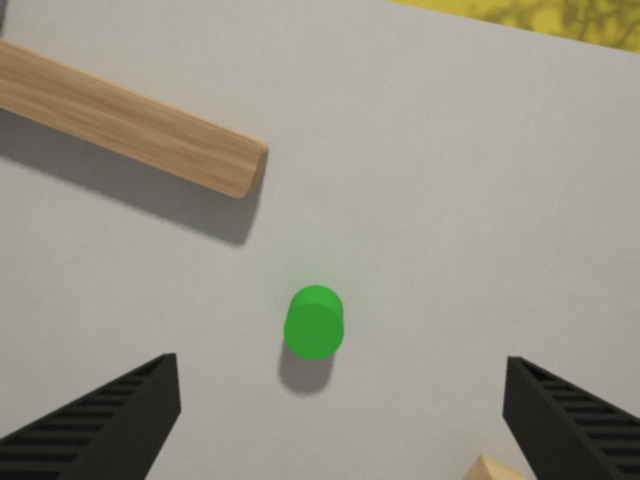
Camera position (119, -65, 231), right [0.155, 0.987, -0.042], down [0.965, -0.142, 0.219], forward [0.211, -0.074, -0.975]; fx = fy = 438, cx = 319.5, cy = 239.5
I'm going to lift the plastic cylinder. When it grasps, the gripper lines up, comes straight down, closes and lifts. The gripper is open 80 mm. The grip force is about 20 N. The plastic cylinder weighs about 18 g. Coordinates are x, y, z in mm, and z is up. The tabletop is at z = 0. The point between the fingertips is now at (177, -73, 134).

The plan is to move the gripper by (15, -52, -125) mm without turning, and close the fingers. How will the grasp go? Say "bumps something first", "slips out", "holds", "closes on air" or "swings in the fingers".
bumps something first

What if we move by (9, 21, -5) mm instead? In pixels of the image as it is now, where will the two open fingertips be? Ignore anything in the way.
(269, 391) and (581, 395)
